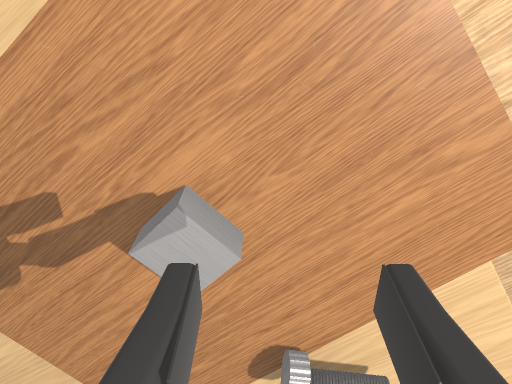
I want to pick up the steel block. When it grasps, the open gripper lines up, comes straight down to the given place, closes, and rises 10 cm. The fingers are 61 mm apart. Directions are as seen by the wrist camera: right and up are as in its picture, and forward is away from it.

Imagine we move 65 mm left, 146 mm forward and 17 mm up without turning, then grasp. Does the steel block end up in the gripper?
No

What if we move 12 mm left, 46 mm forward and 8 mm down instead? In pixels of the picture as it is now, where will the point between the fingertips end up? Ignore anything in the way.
[253, 279]

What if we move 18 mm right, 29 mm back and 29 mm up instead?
[365, 207]

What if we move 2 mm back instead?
[289, 288]

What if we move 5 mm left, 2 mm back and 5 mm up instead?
[275, 273]
